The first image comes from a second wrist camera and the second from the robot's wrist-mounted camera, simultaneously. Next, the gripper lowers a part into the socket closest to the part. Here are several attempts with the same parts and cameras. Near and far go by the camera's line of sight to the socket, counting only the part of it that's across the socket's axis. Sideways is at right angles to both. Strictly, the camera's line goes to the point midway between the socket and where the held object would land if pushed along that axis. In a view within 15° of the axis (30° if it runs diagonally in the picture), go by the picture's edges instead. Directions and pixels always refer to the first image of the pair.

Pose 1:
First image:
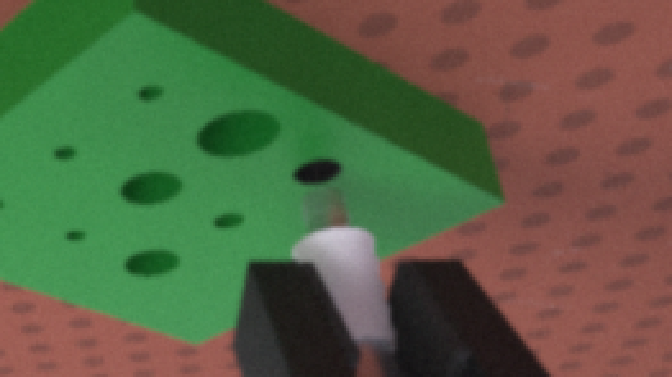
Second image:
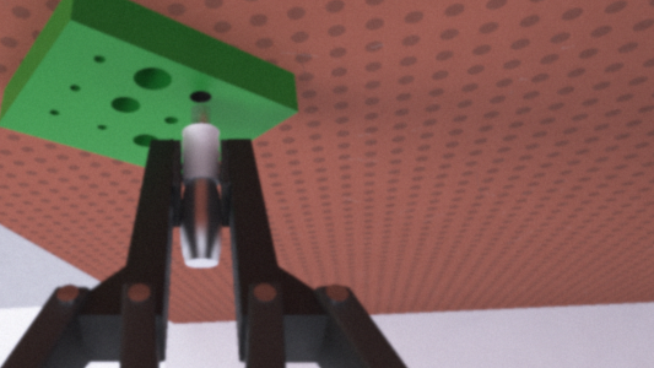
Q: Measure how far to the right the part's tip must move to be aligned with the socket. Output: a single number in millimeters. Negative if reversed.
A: 0.0
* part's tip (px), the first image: (322, 197)

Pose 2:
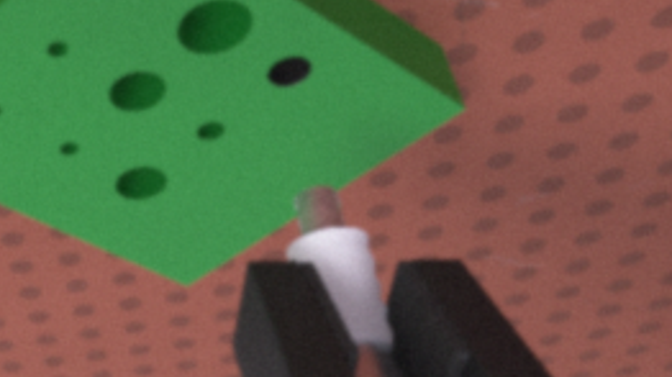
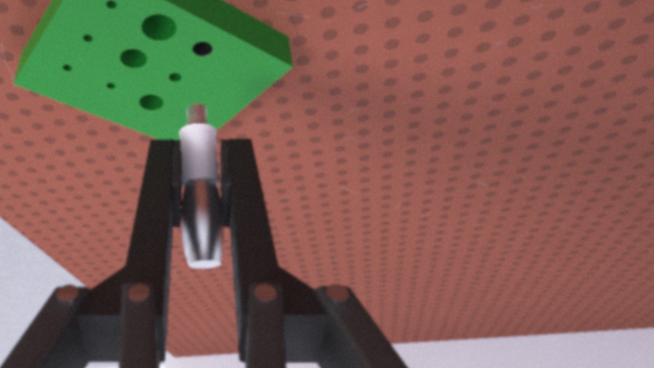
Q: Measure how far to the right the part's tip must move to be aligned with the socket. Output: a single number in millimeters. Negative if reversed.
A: 1.0
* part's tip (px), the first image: (315, 195)

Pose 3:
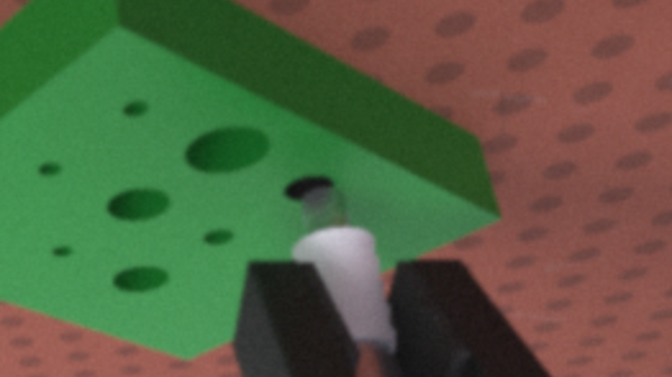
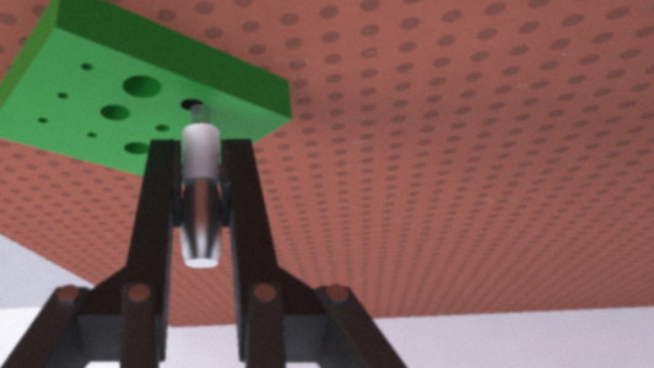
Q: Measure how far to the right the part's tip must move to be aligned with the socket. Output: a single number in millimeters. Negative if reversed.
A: -1.8
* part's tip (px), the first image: (322, 197)
